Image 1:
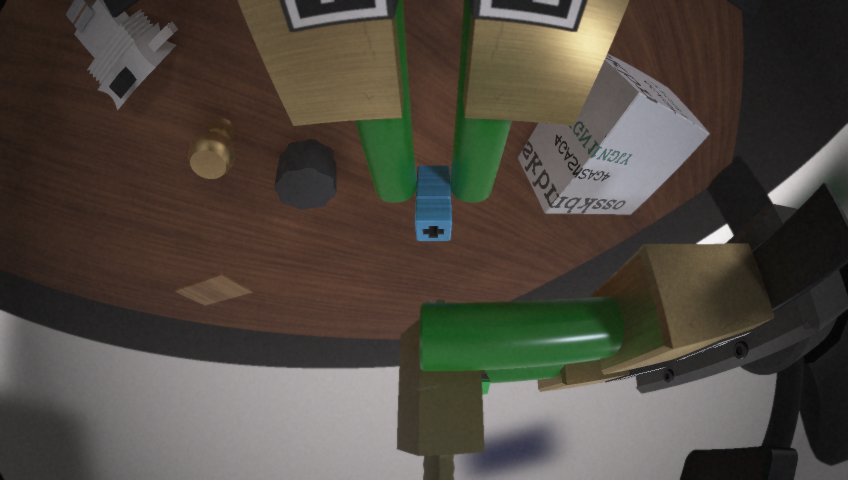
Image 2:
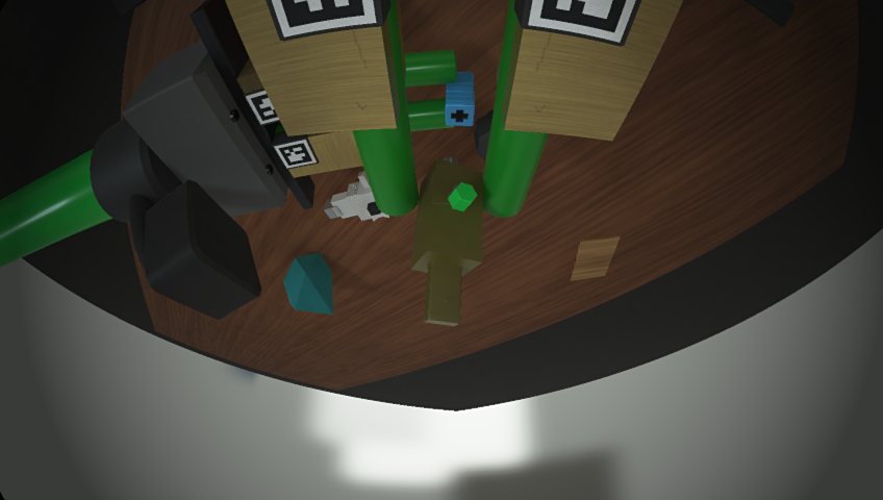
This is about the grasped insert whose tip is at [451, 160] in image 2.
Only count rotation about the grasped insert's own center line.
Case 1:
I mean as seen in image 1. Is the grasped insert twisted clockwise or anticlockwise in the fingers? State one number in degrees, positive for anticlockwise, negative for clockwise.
-22.5
